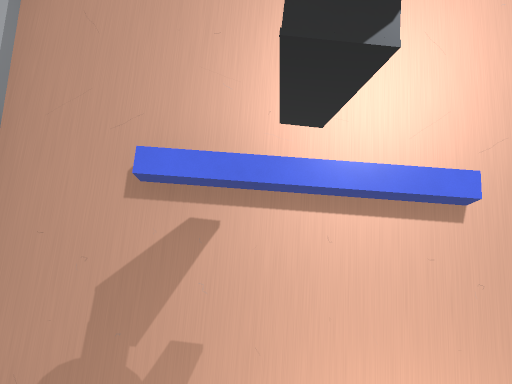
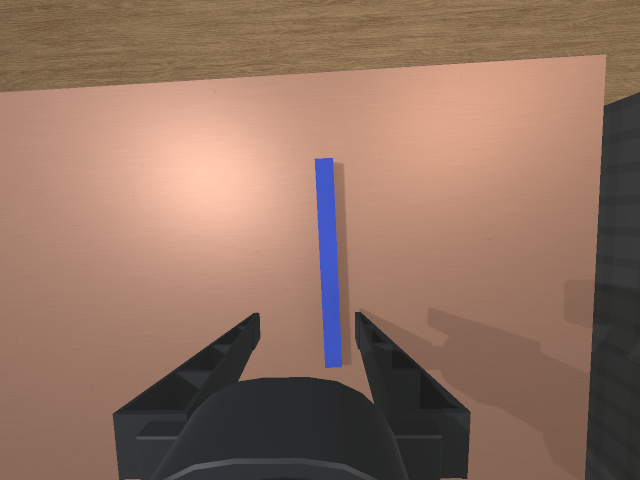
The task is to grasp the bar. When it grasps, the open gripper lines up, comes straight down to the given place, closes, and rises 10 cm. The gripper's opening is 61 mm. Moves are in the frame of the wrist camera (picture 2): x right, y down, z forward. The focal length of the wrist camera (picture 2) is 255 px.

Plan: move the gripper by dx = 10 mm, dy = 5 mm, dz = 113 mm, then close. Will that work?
No.

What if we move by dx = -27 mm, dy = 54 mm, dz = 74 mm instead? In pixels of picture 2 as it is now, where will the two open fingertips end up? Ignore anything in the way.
[249, 356] and [314, 356]

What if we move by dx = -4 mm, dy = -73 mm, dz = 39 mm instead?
[267, 217] and [343, 216]

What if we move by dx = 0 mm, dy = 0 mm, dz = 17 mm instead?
[265, 317] and [351, 316]

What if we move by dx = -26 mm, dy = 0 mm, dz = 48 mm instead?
[242, 306] and [316, 305]

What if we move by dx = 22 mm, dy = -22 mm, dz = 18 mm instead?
[296, 285] and [381, 285]

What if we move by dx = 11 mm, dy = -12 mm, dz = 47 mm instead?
[286, 291] and [359, 290]

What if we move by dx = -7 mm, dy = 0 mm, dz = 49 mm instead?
[265, 305] and [338, 305]

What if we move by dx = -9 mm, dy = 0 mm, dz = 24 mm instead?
[255, 314] and [337, 313]
